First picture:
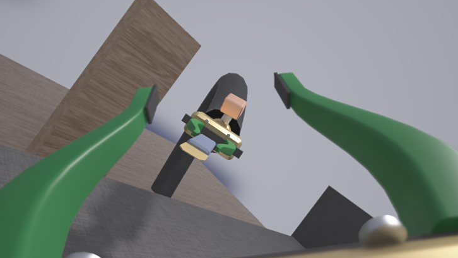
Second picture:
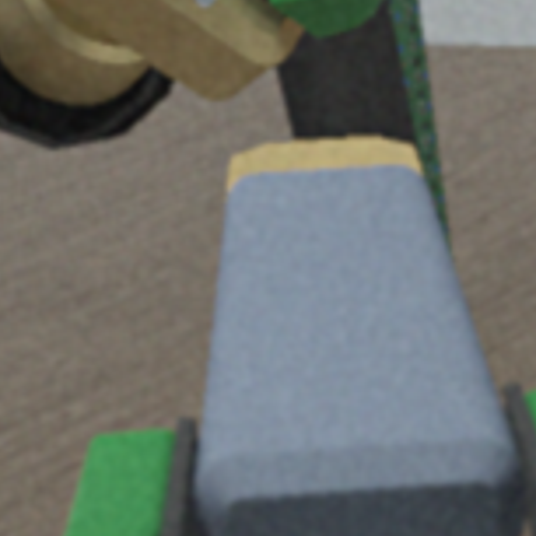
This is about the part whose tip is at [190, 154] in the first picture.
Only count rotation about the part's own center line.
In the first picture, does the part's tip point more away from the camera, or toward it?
toward
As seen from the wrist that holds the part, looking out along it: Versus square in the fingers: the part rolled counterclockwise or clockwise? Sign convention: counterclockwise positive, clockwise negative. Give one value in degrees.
-2
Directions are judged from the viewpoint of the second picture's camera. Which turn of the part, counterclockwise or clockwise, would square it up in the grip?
counterclockwise
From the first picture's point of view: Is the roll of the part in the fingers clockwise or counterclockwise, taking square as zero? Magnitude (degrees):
counterclockwise, 2°
